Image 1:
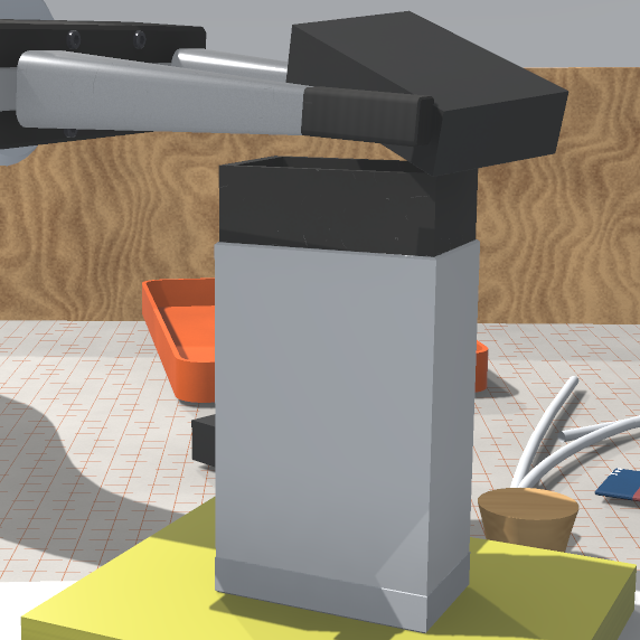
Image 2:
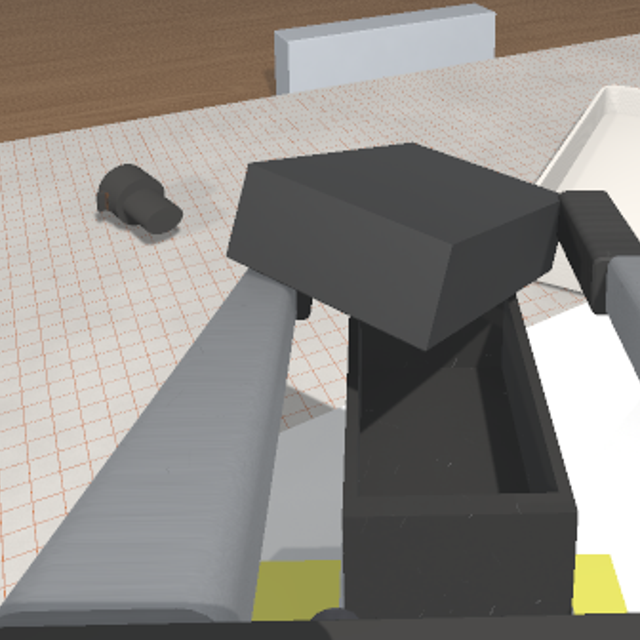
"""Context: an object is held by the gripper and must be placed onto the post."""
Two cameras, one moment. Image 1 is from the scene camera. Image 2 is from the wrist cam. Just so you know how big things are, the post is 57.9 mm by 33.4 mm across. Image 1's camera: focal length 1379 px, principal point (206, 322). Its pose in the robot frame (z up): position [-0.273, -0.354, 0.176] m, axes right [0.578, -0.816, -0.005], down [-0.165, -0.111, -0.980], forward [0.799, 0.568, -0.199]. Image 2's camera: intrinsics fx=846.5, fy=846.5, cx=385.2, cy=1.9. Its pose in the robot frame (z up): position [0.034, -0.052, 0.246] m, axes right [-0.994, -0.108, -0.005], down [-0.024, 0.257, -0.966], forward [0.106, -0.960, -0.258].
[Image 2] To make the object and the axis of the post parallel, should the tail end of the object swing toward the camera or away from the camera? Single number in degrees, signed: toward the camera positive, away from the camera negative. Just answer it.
+14
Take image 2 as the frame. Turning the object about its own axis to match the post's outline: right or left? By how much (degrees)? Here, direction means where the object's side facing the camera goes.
31 degrees right
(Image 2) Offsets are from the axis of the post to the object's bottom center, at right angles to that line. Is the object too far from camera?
Yes
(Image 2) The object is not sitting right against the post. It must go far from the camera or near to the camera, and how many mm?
Near to the camera, by 15 mm.
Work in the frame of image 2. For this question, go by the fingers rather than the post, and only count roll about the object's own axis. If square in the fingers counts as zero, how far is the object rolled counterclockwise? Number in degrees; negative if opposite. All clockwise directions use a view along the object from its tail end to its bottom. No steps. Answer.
-30
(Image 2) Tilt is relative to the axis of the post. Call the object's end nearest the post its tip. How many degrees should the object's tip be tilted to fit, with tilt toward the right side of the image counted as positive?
13°
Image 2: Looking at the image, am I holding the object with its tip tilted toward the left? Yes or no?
Yes
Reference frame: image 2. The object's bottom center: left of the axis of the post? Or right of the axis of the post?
Left
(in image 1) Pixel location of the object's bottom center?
(415, 117)
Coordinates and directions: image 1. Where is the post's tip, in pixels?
(349, 164)
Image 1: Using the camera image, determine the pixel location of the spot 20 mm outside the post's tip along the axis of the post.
(350, 85)
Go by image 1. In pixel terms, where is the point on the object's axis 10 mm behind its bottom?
(421, 80)
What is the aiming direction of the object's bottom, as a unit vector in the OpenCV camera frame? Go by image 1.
[-0.07, 0.86, 0.50]
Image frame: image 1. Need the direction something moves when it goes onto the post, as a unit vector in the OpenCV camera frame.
[0.00, 0.98, 0.20]
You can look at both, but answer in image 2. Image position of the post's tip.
(443, 374)
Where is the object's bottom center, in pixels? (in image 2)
(407, 265)
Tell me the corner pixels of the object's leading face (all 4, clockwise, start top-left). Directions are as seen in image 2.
(225, 257), (395, 210), (551, 271), (425, 353)
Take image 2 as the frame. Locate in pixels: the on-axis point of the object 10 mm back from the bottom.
(420, 214)
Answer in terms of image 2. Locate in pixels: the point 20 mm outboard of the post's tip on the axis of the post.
(444, 273)
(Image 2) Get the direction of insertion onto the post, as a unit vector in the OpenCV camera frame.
[0.00, 0.97, 0.26]
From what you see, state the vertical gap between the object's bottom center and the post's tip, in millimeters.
12
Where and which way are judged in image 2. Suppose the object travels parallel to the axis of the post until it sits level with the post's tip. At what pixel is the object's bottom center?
(407, 319)
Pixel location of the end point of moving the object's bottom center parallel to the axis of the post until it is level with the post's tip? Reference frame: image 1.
(413, 164)
